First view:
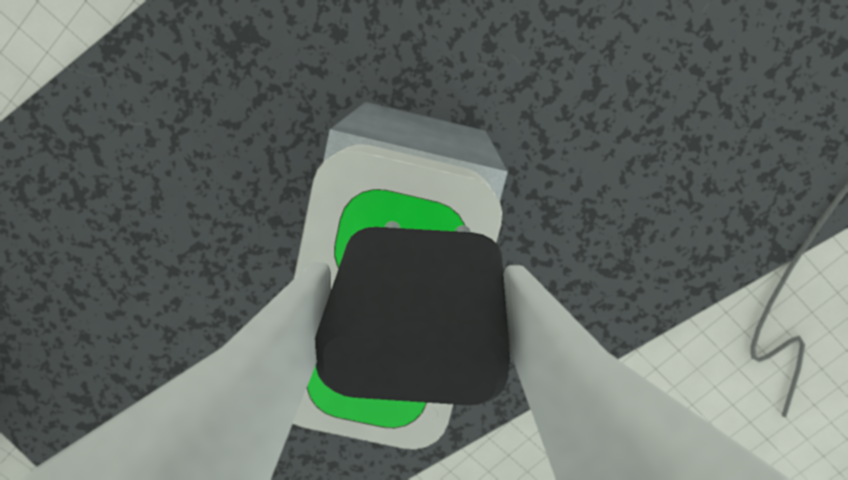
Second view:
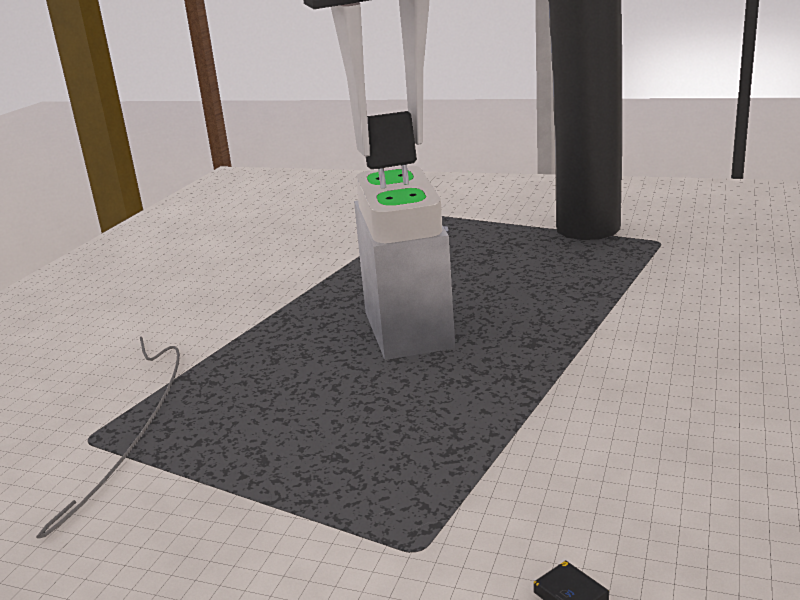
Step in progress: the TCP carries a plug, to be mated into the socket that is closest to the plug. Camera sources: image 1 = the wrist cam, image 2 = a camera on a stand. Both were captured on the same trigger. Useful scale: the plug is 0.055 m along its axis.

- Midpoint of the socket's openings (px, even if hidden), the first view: (400, 246)
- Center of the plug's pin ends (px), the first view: (427, 229)
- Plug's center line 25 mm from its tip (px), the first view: (421, 282)
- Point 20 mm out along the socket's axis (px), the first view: (397, 263)
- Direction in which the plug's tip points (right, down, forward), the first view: [0.06, -0.51, 0.86]
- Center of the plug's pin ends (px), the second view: (395, 186)
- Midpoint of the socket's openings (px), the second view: (401, 196)
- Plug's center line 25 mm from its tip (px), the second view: (390, 153)
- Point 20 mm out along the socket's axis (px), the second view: (399, 172)
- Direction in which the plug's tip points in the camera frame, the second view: [0.13, 0.97, 0.20]
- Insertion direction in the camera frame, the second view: [0.06, 0.86, 0.50]
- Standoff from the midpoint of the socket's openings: 13 mm
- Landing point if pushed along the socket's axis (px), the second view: (396, 202)
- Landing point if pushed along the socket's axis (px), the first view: (427, 220)
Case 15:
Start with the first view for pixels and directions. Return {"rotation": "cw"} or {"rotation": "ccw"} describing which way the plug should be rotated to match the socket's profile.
{"rotation": "cw"}
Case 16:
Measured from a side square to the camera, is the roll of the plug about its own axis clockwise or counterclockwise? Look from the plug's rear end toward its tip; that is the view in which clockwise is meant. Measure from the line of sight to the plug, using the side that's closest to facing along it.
Counterclockwise
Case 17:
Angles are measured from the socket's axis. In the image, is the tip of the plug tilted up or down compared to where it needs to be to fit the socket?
up
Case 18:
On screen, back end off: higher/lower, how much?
Lower, 18°
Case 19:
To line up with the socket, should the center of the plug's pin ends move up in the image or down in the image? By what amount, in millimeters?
8 mm down
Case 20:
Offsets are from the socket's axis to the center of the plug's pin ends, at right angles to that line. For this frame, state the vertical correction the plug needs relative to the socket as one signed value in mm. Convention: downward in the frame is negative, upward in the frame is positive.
-8 mm
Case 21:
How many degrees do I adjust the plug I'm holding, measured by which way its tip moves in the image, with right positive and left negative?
-4°
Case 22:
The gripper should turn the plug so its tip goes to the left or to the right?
So the tip goes to the left.
